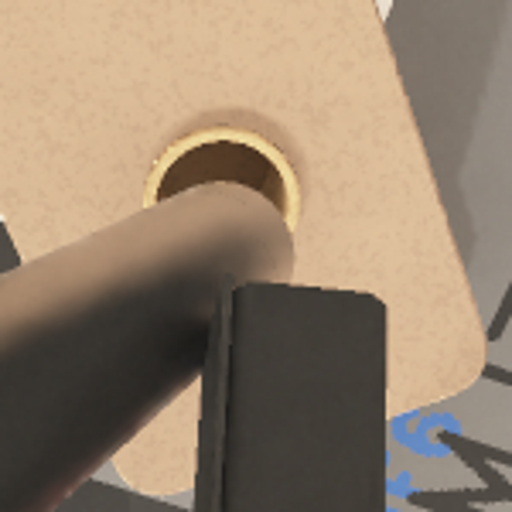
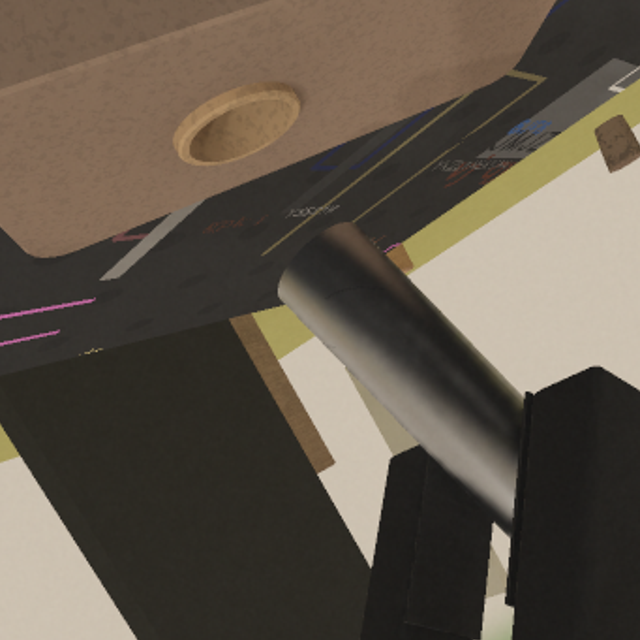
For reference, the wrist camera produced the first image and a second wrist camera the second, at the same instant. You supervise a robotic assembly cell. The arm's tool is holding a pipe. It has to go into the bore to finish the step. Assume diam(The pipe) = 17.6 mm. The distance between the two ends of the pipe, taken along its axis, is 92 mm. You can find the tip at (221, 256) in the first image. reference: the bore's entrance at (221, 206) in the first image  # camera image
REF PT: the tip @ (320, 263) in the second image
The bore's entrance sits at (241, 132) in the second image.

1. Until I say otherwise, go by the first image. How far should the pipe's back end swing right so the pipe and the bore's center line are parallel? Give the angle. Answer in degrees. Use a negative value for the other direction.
16.5
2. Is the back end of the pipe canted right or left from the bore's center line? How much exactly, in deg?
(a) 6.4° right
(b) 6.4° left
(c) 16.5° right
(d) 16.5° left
d
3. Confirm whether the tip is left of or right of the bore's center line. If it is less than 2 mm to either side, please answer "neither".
neither
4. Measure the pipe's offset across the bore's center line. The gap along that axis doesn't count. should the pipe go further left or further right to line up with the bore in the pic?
further right
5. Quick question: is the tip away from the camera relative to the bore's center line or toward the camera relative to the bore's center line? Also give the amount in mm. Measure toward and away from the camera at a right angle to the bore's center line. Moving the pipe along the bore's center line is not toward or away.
0.6 mm toward
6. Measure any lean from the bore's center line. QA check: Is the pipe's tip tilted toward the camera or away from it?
The tip is tilted 10.1° away from the camera.
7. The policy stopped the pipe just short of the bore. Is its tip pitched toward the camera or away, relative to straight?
Its tip is pitched away from the camera.
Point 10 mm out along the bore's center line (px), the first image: (225, 226)
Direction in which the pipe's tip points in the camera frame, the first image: [0.33, -0.26, 0.91]
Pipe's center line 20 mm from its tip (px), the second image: (404, 350)
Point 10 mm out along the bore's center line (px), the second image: (273, 190)
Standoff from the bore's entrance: 23.7 mm
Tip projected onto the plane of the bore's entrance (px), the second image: (246, 127)
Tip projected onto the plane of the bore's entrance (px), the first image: (212, 204)
